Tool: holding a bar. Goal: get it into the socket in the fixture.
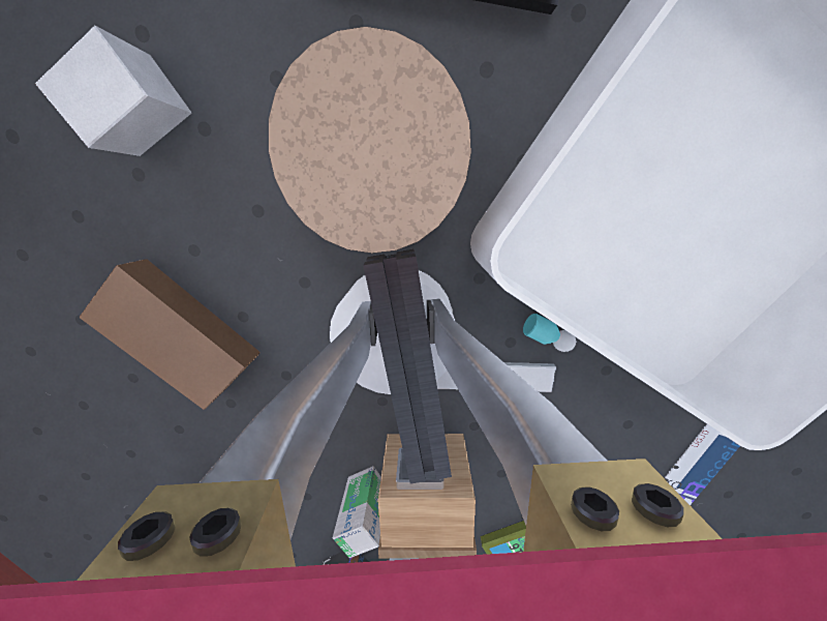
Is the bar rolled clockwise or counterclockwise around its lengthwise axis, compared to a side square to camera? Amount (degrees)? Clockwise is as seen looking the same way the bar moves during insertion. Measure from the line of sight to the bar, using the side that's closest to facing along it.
Clockwise, 3 degrees
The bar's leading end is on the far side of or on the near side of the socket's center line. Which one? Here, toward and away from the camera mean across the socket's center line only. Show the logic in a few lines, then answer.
Tip at (429, 464), socket at (420, 463)
Gap along the axis ≈ 2.5 mm
Pushed straight in, it lands at (429, 468)
Its miss has a component of 5.0 px to the near side
Scale that way ≈ 1.51 px/mm
Offset = 5.0 / 1.51 = 3.3 mm
=> Near side
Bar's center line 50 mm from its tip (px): (412, 377)
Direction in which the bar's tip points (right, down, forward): [0.16, 0.93, 0.32]
